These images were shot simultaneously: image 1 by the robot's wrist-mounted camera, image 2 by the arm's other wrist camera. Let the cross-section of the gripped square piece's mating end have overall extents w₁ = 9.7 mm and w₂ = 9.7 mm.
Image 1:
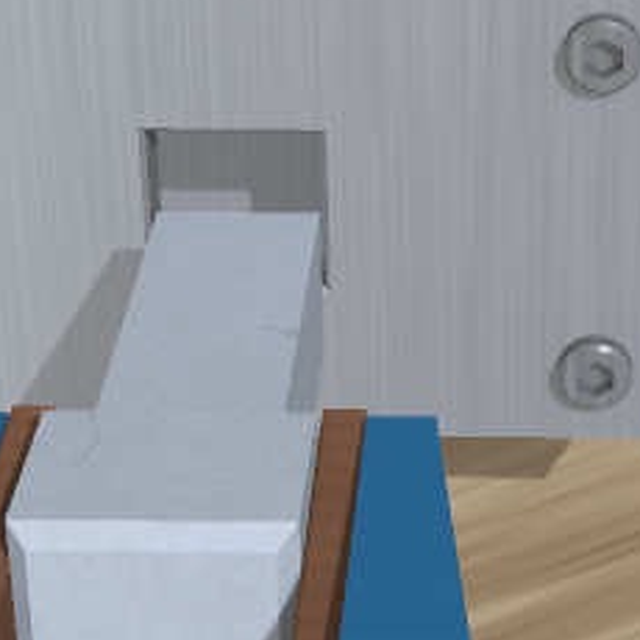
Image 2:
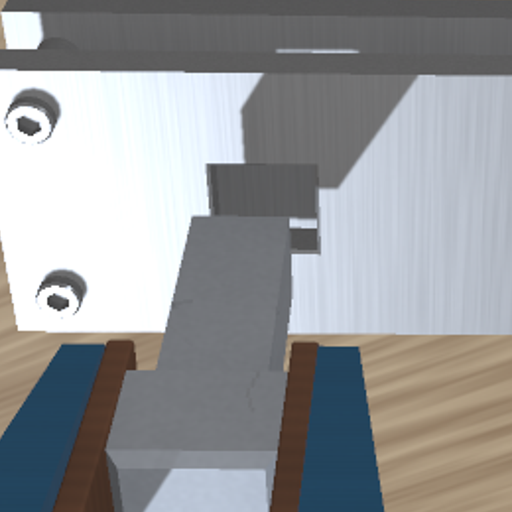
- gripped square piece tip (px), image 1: [242, 282]
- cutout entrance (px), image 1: [235, 212]
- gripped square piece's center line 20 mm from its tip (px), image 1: [199, 467]
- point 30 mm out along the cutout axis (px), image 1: [170, 477]
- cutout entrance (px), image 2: [264, 209]
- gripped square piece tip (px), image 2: [243, 254]
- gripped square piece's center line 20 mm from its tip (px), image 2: [219, 388]
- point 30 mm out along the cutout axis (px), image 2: [233, 403]
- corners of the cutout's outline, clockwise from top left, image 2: [209, 166], [314, 167], [317, 251], [216, 250]
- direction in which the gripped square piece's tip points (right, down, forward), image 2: [-0.01, -0.55, 0.84]
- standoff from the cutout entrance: 8.5 mm
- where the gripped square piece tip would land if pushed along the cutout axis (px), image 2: [251, 207]
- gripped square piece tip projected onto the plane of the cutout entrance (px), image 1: [257, 217]
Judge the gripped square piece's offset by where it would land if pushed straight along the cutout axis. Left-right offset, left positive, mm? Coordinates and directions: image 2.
1.4 mm
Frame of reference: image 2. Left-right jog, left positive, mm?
-1.4 mm
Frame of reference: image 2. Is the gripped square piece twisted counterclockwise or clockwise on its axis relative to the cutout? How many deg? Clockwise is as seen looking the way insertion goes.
0°
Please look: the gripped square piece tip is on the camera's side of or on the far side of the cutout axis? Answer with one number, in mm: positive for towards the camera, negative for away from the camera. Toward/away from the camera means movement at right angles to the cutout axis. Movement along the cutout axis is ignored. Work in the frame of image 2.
0.1
